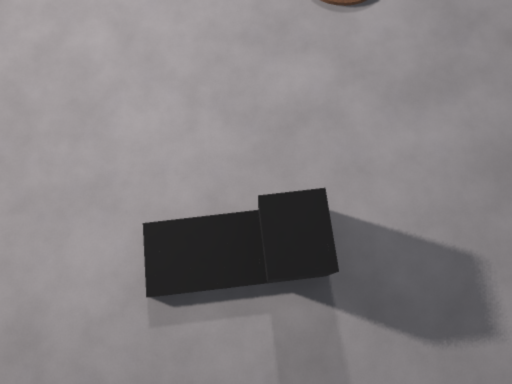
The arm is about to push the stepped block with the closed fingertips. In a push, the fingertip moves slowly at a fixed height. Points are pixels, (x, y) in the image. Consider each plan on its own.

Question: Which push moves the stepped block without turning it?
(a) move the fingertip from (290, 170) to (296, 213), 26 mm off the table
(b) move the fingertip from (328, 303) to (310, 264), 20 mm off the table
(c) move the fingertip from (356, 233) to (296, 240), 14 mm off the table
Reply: (c)

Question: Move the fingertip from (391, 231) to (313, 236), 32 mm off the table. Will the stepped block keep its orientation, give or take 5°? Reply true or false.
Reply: true

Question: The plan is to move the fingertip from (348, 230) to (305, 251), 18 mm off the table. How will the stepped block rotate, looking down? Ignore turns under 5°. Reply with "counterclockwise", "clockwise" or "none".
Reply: clockwise
